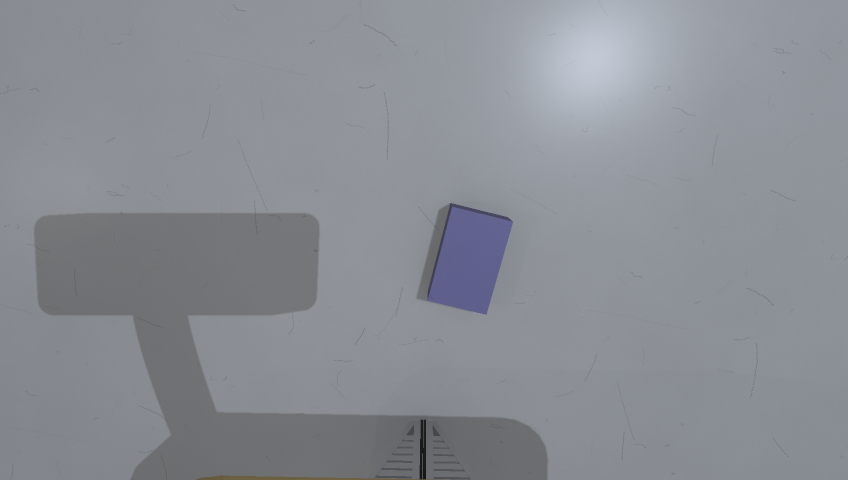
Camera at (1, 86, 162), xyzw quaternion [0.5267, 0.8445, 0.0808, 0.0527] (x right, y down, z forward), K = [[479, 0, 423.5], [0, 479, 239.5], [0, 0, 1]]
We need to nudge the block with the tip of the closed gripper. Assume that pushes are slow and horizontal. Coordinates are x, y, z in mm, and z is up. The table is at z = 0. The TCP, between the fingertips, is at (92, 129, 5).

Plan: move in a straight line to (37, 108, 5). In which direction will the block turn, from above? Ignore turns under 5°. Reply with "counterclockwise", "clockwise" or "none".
clockwise
